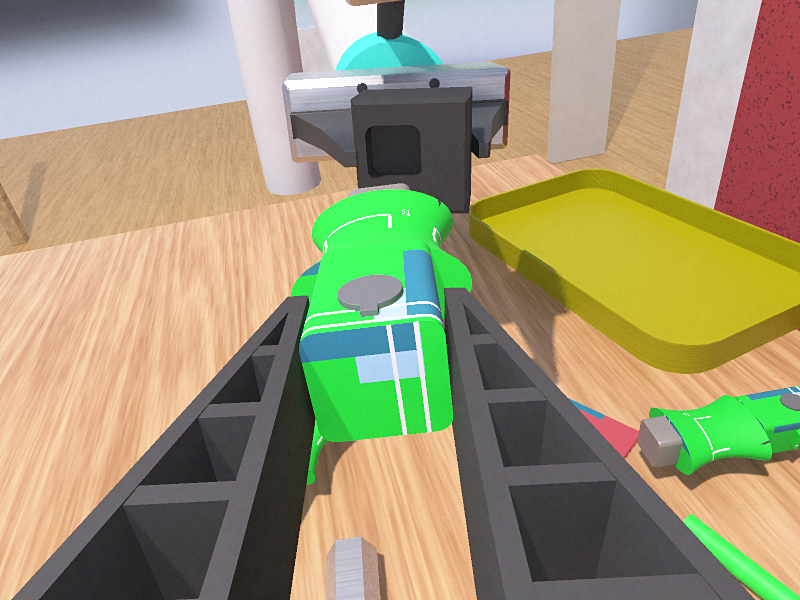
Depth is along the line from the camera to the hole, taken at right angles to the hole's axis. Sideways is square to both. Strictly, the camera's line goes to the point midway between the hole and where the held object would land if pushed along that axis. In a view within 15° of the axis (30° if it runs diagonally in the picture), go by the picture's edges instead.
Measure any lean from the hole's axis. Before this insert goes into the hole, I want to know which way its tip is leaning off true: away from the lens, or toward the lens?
Away from the lens
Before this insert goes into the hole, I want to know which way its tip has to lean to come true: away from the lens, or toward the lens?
Toward the lens
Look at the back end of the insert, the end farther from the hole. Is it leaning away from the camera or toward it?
Toward it
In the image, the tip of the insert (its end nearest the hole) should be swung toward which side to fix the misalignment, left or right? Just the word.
right
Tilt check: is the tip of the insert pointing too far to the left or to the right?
left
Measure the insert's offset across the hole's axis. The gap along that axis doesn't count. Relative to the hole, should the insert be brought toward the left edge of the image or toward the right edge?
It should be brought toward the left edge.
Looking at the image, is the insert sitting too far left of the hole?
No
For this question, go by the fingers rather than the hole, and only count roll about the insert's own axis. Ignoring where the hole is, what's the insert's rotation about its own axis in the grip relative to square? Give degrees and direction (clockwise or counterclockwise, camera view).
4° counterclockwise
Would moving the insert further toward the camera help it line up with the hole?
Yes
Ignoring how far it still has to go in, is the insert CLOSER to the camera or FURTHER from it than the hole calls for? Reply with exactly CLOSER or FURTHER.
FURTHER
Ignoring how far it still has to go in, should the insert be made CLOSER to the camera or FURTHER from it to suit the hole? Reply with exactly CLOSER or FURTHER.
CLOSER
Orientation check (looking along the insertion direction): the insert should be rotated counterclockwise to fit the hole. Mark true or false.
False
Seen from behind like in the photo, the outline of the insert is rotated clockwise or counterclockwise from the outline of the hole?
counterclockwise
